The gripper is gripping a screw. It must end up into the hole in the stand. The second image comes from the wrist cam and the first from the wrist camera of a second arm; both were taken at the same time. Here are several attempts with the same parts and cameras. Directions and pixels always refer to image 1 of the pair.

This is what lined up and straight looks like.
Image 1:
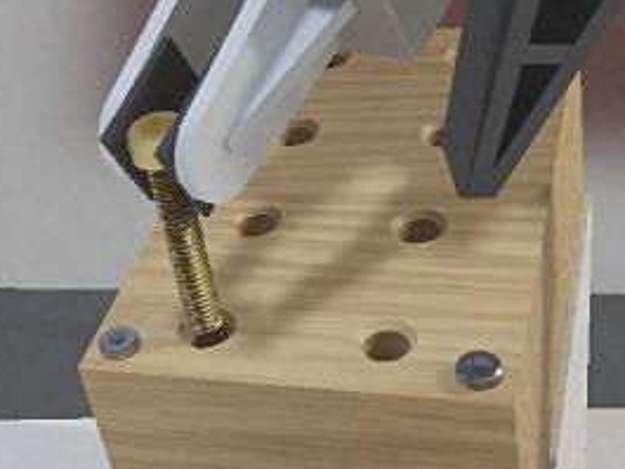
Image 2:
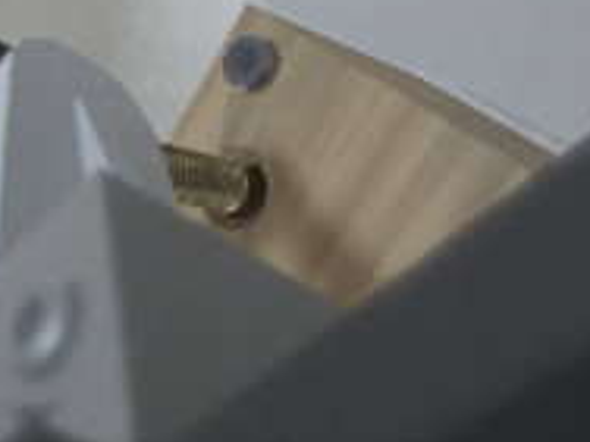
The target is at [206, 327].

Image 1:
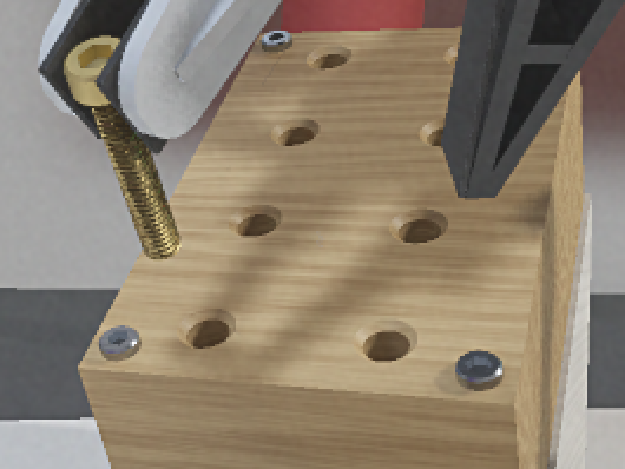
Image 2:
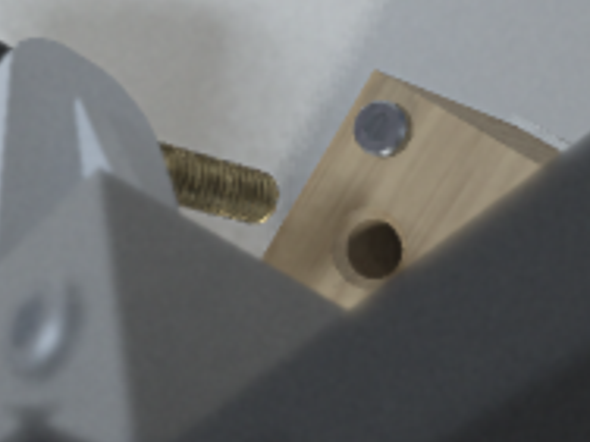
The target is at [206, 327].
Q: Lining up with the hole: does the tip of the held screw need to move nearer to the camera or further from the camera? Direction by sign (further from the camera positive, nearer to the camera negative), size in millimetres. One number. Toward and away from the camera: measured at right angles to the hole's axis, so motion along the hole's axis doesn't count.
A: 2.6

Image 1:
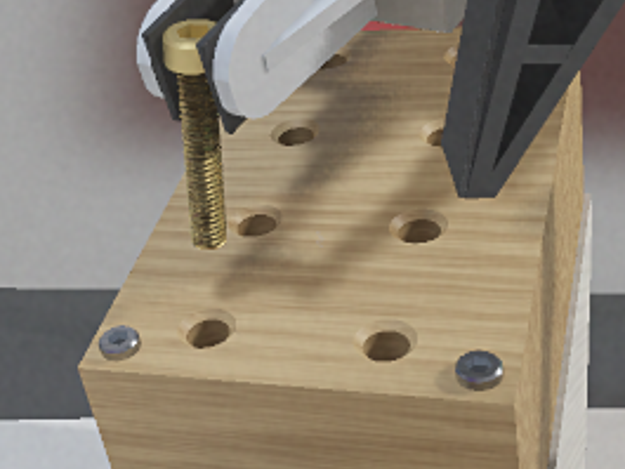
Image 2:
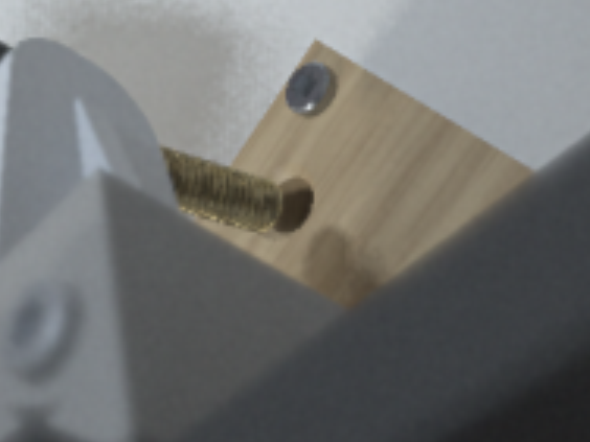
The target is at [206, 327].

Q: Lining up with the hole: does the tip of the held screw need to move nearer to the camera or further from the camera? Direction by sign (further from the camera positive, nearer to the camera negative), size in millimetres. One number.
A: -8.4

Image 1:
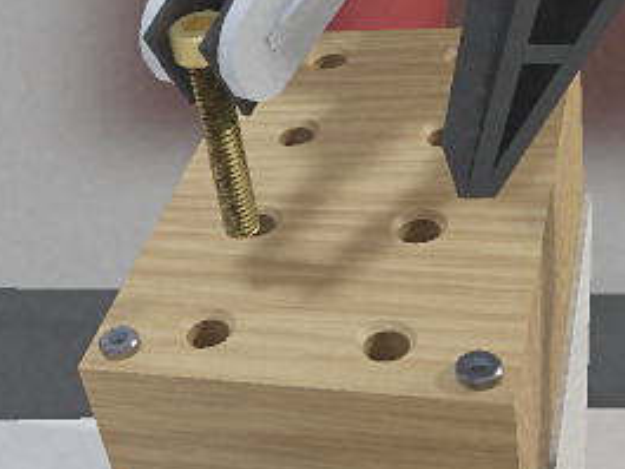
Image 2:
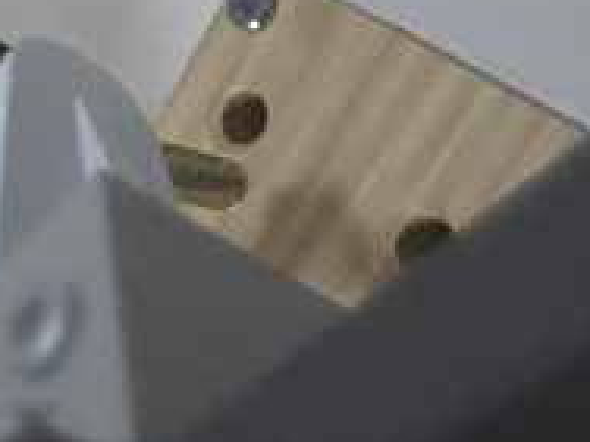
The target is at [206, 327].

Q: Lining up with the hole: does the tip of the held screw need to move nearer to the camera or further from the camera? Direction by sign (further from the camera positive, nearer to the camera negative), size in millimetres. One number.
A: -8.8
